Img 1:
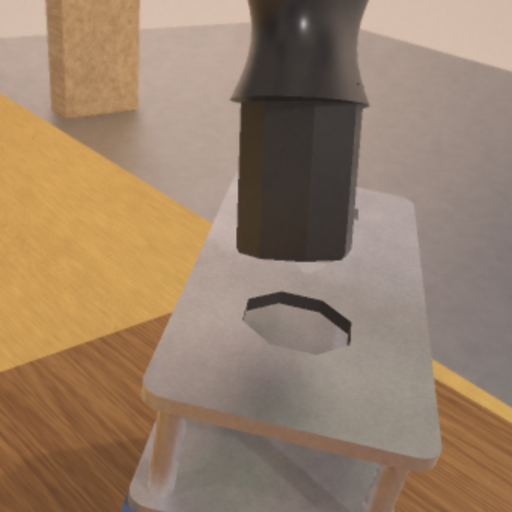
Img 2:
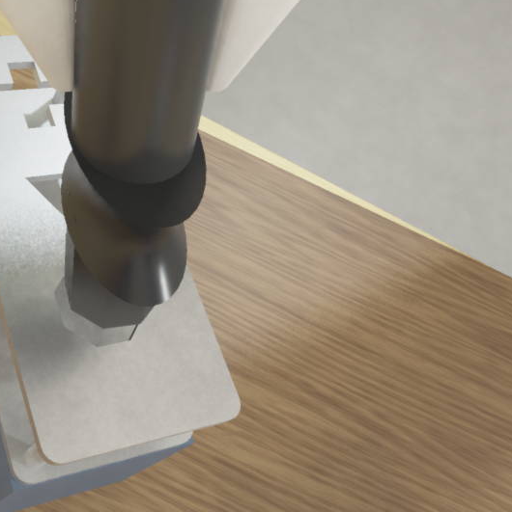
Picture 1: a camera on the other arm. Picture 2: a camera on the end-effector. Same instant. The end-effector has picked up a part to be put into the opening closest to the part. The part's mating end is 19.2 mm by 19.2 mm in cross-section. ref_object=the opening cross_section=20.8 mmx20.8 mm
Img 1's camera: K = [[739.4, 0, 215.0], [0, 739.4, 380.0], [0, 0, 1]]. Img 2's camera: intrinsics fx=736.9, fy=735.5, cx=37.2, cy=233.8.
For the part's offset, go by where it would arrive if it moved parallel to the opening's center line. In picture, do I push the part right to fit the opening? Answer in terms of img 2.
Yes
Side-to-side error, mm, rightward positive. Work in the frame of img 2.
-2.9 mm
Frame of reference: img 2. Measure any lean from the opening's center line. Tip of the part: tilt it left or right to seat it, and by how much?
Left by 15°
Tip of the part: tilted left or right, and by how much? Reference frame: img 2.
Right by 15°
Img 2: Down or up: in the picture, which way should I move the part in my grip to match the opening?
up
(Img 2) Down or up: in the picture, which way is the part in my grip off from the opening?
down
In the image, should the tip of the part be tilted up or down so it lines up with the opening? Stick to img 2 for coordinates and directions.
up
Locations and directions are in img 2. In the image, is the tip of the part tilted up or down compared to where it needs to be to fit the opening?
down
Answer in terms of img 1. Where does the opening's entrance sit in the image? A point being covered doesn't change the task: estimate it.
[297, 321]
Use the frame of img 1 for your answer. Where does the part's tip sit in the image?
[293, 253]
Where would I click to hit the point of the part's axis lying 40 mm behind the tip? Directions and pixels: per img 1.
[307, 4]
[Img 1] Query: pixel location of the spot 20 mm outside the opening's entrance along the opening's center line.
[322, 226]
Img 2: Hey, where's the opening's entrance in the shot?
[100, 301]
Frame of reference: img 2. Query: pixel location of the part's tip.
[111, 291]
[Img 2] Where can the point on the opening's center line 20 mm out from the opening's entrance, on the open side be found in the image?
[131, 266]
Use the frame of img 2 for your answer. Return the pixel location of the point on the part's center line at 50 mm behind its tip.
[134, 105]
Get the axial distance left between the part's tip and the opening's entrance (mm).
15.1 mm
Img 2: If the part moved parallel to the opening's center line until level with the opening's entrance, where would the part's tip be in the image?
[88, 316]
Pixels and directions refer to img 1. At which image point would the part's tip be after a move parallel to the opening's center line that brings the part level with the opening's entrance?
[276, 324]
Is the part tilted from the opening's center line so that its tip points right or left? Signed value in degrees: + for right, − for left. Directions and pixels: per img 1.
11
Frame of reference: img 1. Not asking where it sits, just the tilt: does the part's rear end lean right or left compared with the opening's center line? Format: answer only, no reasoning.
left
